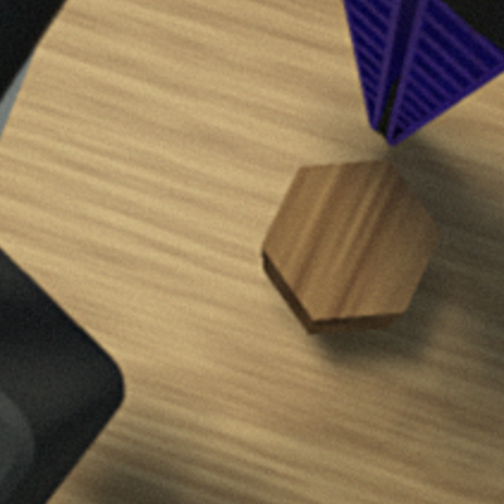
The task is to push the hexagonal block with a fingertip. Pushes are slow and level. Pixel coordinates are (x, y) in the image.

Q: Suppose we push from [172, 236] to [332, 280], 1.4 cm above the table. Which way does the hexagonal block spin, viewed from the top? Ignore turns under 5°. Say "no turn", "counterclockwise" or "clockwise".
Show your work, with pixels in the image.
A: In the image, it goes mostly right.
The center of mass is at [346, 252].
The push's line passes below the center of mass.
Pushing right, below the center of mass, turns it counterclockwise.
Answer: counterclockwise
